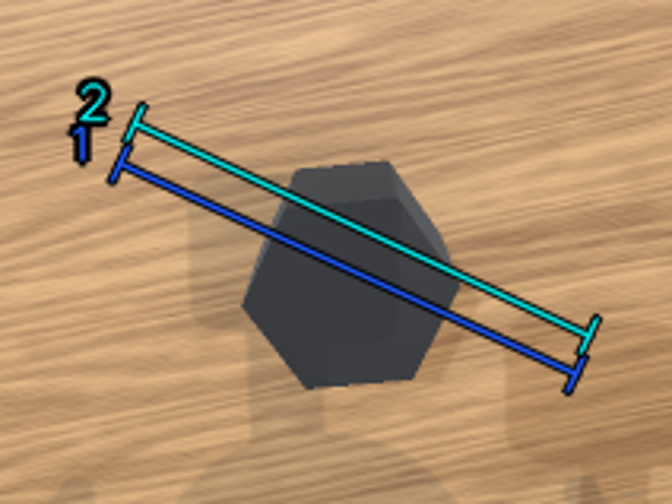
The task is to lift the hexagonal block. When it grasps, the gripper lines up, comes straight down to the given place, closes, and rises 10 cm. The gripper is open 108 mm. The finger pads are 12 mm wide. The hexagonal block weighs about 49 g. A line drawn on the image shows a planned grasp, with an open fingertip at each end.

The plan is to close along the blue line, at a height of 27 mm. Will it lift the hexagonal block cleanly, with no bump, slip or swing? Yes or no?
Yes
